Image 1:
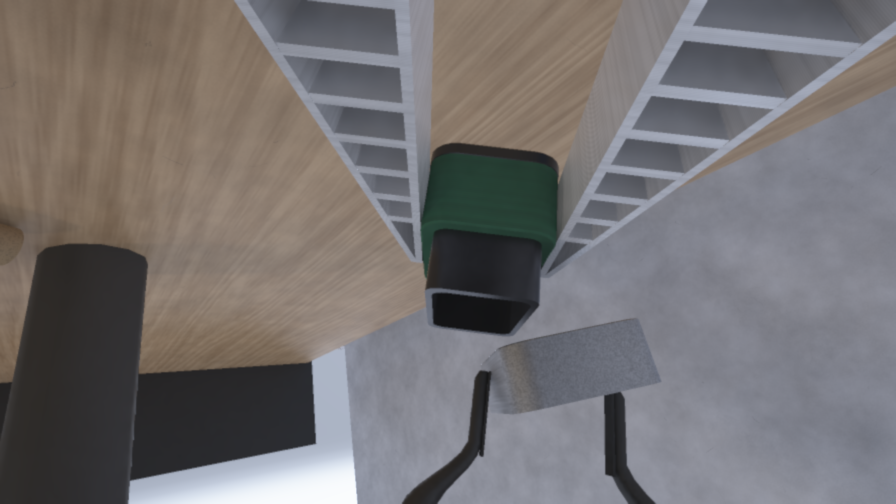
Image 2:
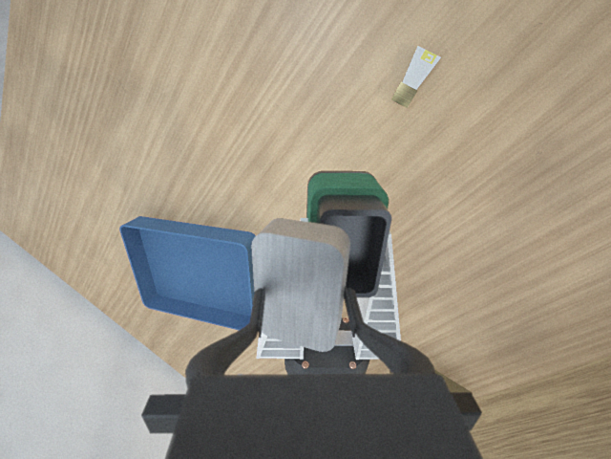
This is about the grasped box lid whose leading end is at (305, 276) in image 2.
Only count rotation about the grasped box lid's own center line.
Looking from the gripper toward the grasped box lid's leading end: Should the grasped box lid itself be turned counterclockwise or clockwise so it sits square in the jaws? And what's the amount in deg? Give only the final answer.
0°
